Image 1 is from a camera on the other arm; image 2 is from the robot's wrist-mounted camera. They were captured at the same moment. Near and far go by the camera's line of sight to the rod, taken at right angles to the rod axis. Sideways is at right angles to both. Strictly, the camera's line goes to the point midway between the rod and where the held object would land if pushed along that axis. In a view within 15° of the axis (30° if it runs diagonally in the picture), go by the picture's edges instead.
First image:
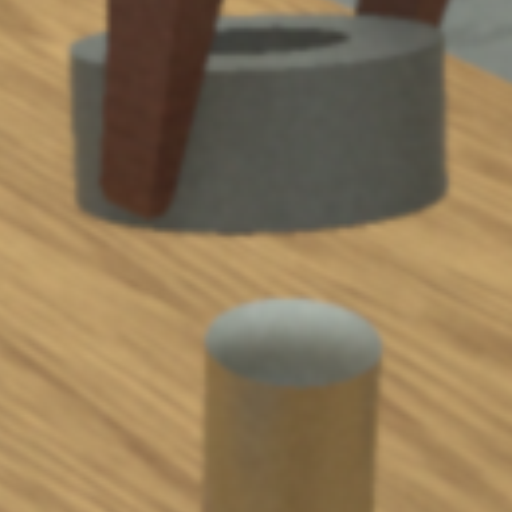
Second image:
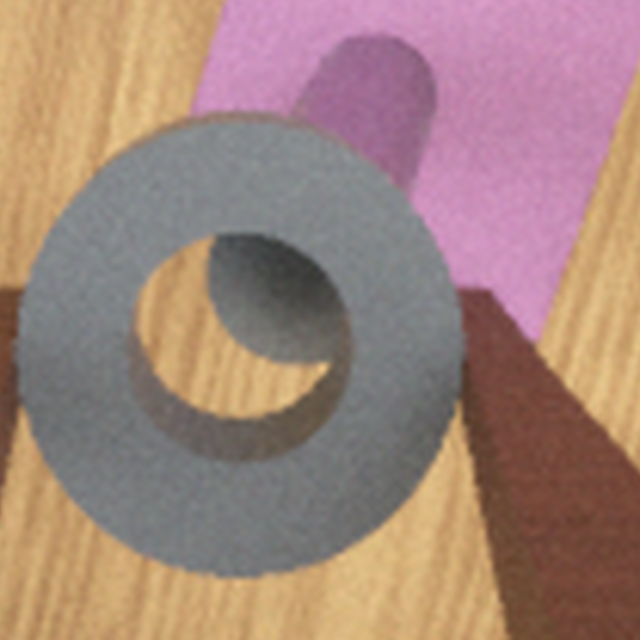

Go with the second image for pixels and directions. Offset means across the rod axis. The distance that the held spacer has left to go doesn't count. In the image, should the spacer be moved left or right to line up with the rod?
Right

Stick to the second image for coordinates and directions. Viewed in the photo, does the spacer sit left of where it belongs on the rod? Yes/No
Yes

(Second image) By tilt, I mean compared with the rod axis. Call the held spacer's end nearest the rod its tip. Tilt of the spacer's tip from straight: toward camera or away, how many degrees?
Away, 15°

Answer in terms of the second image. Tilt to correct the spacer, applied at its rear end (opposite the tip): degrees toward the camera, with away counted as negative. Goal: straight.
-15°

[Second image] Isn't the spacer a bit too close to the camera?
Yes

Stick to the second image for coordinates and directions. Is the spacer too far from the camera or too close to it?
Too close to the camera, by 2 mm.

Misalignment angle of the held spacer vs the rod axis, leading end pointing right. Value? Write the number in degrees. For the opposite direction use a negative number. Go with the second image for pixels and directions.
-5

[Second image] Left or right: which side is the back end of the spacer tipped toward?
Right
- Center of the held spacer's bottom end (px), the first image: x=260, y=196
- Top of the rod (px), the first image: x=293, y=341
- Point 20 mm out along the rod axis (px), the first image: x=300, y=153
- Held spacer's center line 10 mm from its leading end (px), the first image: x=256, y=90
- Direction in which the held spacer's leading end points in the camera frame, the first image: [0.05, 0.99, 0.16]
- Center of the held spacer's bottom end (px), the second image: x=240, y=312
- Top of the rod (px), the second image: x=292, y=281
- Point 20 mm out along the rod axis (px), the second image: x=254, y=369
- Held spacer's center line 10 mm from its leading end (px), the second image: x=240, y=335
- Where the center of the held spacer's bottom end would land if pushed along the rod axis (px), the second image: x=271, y=249
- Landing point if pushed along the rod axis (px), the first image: x=255, y=340
